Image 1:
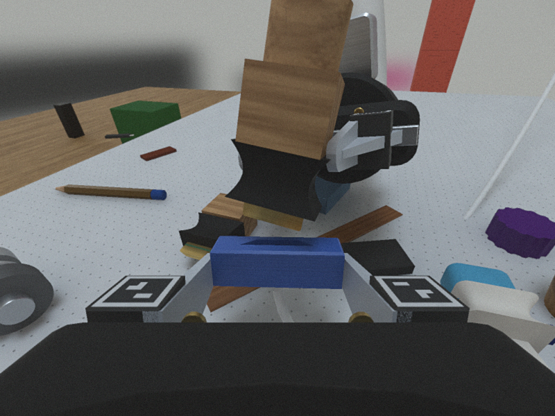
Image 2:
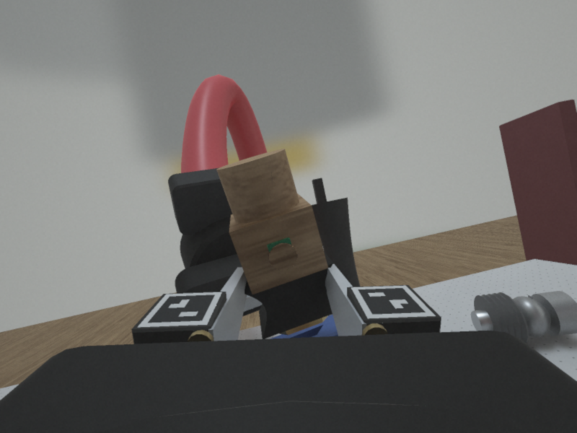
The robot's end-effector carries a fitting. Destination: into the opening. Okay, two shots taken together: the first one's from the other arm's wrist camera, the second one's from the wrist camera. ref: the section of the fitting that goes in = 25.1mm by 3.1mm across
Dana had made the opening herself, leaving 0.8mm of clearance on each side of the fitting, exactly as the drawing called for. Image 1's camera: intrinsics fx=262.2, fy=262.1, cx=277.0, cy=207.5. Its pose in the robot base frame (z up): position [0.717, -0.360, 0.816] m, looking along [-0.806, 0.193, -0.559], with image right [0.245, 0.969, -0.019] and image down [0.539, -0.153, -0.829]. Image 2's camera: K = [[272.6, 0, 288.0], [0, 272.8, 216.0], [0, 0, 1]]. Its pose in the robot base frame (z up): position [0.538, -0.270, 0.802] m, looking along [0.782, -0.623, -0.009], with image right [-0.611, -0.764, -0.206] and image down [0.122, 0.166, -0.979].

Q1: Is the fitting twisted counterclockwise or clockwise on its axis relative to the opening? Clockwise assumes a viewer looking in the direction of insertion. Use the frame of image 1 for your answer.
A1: Clockwise
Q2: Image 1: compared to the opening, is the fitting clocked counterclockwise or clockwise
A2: clockwise
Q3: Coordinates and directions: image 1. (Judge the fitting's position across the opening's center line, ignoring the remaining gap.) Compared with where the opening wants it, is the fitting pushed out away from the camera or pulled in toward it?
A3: Pushed out
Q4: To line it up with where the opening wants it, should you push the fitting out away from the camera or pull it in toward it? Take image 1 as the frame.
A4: Pull in
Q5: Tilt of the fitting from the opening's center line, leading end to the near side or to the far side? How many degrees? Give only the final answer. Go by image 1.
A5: 1° to the far side
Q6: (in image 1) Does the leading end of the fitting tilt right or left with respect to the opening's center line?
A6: Left
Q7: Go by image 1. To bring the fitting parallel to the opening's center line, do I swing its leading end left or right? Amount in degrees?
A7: 10° right
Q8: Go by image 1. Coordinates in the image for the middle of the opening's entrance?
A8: [277, 242]
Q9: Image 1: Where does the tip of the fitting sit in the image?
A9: [271, 222]
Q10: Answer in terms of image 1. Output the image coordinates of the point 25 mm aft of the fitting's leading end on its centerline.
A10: [282, 161]
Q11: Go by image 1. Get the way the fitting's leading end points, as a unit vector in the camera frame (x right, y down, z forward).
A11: [-0.17, 0.92, 0.34]
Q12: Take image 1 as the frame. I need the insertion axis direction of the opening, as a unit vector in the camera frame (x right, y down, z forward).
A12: [0.01, 0.94, 0.34]
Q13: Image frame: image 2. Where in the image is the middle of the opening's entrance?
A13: [298, 338]
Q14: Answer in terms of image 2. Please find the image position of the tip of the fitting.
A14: [304, 326]
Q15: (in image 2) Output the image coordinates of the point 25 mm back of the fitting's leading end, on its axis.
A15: [289, 278]
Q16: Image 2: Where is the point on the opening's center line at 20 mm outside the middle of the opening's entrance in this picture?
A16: [293, 299]
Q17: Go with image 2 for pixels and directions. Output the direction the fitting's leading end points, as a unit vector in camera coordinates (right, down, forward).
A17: [0.27, 0.92, 0.30]
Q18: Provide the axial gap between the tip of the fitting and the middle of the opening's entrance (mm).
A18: 7.4
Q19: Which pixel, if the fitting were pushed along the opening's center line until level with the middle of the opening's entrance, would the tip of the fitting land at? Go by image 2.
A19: [306, 341]
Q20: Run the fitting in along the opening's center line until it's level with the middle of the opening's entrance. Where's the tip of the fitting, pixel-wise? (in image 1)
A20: [272, 238]
